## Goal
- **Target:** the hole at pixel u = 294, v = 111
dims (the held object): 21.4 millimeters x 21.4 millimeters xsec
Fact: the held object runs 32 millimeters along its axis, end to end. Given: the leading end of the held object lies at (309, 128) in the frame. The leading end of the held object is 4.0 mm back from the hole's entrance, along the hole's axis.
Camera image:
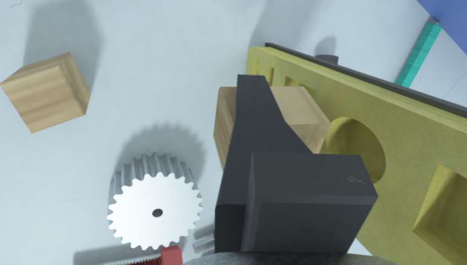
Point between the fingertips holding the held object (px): (247, 114)
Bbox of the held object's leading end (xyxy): [291, 89, 331, 168]
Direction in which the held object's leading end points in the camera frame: [0.97, -0.04, 0.26]
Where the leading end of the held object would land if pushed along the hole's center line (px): (318, 128)
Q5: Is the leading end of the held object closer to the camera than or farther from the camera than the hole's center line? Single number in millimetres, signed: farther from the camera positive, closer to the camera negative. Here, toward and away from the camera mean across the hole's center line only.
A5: -16.1
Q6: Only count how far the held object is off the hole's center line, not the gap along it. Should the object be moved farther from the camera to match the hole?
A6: Yes
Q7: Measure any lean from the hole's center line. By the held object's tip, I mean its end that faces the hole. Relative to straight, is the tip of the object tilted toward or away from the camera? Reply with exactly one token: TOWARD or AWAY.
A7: TOWARD
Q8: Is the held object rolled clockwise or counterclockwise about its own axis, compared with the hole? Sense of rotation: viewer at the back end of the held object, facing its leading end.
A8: Clockwise
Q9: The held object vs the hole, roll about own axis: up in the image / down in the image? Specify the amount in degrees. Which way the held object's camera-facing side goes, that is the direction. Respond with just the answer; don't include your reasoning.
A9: 16° down
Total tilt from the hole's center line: 5°
